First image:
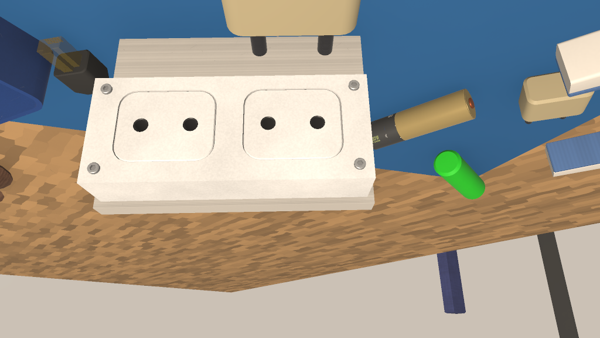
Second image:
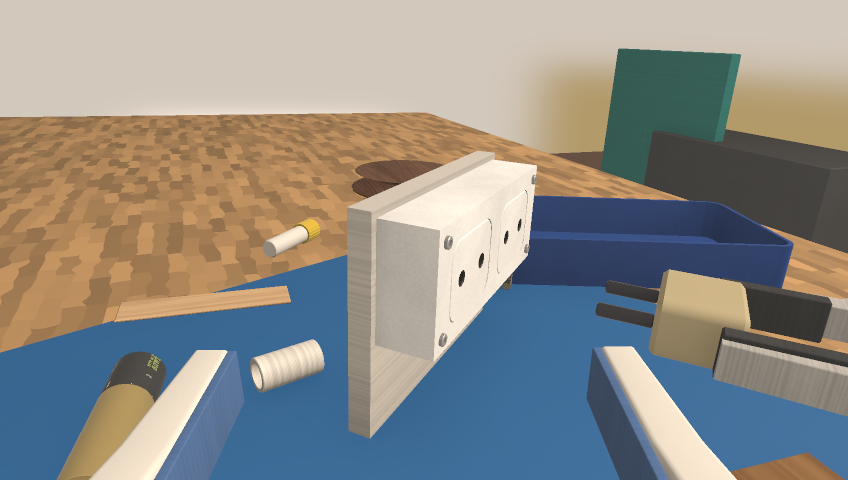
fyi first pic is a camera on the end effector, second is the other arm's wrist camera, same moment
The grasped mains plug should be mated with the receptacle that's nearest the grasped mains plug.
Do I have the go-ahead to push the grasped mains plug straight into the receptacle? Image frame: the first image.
Yes. It's lined up and straight, so push it straight in.
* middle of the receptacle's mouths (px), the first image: [292, 122]
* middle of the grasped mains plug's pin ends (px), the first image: [292, 50]
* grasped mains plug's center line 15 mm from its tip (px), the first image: [291, 15]
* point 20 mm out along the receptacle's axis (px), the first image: [292, 95]
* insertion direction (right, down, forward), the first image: [0.00, 0.38, 0.93]
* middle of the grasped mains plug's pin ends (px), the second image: [601, 297]
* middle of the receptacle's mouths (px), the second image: [471, 269]
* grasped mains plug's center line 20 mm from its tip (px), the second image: [668, 311]
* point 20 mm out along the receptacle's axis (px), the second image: [526, 280]
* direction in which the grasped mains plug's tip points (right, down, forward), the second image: [-0.90, -0.18, 0.39]
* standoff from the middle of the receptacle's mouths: 44.9 mm
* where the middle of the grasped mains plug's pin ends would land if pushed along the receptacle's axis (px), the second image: [471, 269]
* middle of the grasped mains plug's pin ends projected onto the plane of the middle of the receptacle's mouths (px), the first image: [293, 123]
